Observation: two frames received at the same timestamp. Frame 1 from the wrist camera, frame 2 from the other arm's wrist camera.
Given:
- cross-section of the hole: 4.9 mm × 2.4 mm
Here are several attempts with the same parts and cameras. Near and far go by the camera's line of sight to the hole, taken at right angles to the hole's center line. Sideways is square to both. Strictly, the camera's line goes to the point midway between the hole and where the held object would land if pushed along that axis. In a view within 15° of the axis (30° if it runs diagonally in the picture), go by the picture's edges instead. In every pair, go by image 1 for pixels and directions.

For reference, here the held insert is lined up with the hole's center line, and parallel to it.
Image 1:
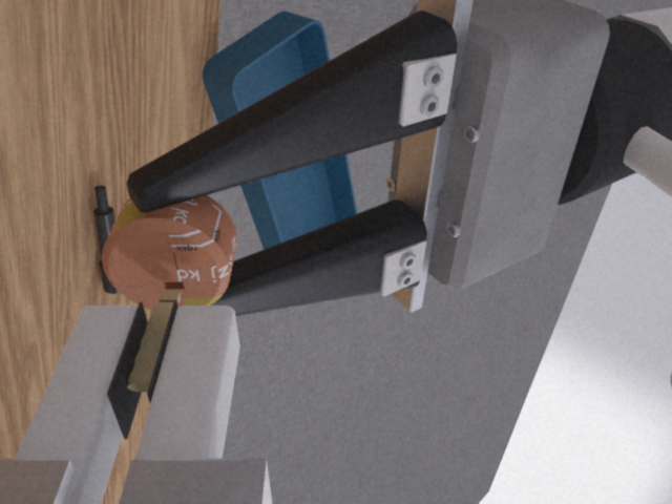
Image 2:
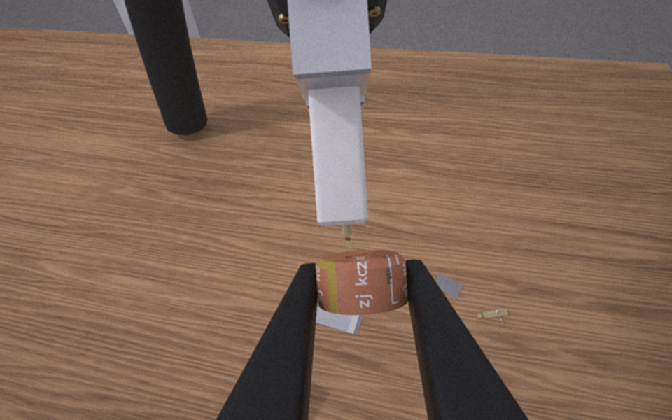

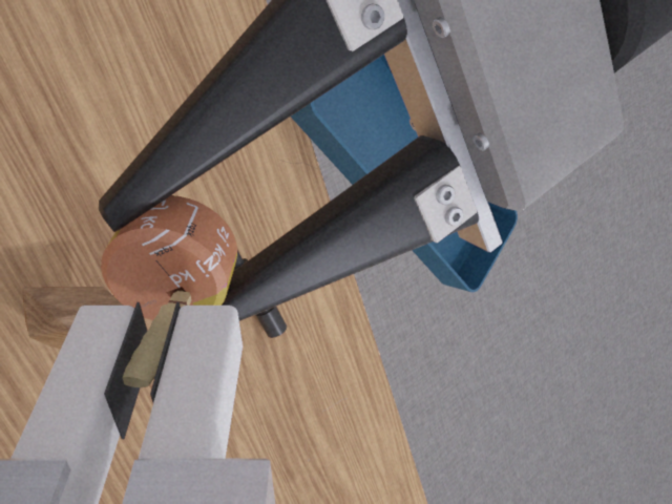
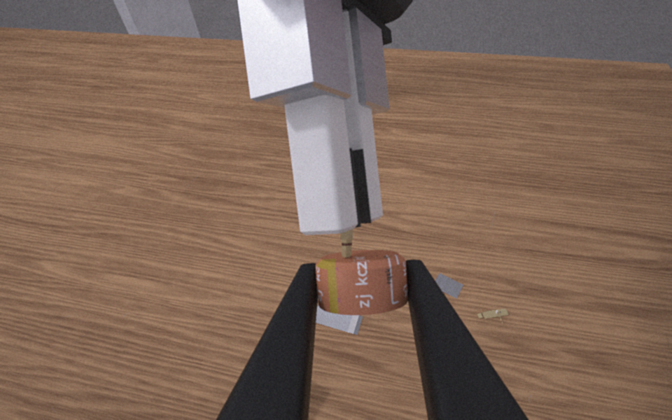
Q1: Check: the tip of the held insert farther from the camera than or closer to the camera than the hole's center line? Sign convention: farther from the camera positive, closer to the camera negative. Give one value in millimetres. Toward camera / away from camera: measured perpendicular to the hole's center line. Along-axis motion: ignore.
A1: -0.9
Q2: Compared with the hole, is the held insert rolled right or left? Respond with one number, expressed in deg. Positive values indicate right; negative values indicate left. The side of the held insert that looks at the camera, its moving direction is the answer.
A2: +26.8
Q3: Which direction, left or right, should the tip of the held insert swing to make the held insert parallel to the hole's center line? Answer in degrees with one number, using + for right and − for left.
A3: -6.3
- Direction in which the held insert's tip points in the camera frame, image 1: [0.16, -0.58, 0.80]
